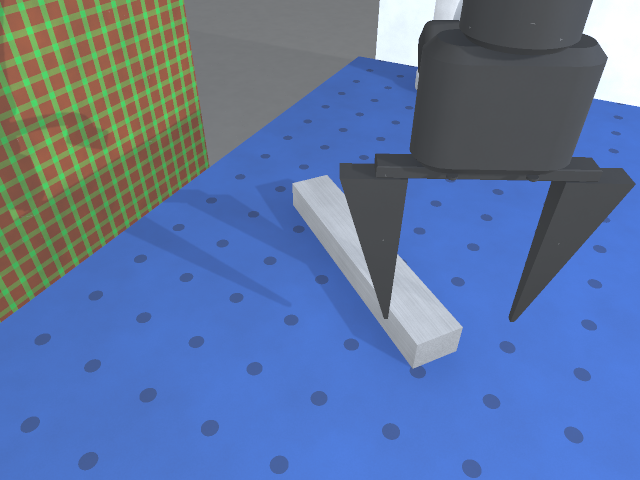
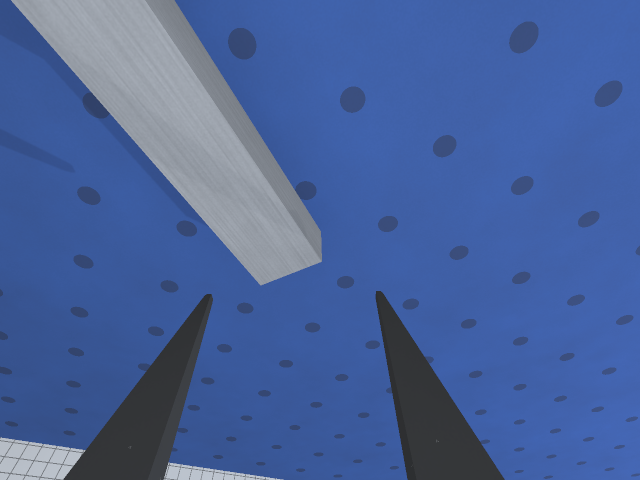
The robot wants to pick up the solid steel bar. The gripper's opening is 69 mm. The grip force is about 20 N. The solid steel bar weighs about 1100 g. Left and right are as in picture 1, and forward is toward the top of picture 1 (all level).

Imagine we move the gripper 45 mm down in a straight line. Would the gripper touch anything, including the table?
Yes
